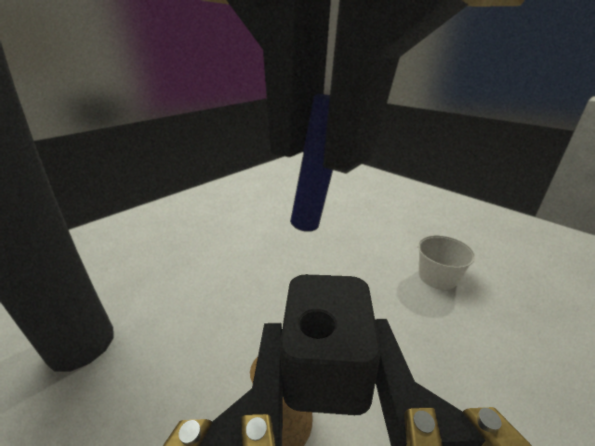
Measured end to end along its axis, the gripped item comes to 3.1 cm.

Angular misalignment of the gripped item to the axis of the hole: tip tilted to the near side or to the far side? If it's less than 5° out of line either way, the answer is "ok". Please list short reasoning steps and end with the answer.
If it were straight, the gripped item would be seen about 61° from end-on
It's seen about 58° from end-on
Its back end leans 61 - 58 = 3° to the near side, so its tip points to the far side
Answer: ok
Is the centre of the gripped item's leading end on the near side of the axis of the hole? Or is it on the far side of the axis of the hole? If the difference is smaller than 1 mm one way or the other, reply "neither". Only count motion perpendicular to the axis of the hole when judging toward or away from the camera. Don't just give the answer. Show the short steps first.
Tip at [304, 224], hole at [317, 323]
Gap along the axis ≈ 28.0 mm
Pushed straight in, it lands at [304, 304]
Its miss has a component of 18.0 px to the far side
Scale that way ≈ 2.53 px/mm
Offset = 18.0 / 2.53 = 7.1 mm
Answer: far side
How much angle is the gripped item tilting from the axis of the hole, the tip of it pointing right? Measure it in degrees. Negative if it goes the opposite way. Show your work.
Tip at [304, 224]
20 mm back along its center line: [320, 150]
If it were straight, that would be at [304, 147]
The difference has a component of 16.8 px right
At about 4.42 px/mm, that's 16.8 / 4.42 = 3.8 mm
Its back end leans asin(3.8 / 20) = 11° that way, so its tip points left
Answer: -11
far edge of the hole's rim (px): [317, 310]
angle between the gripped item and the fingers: 7°
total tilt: 11°
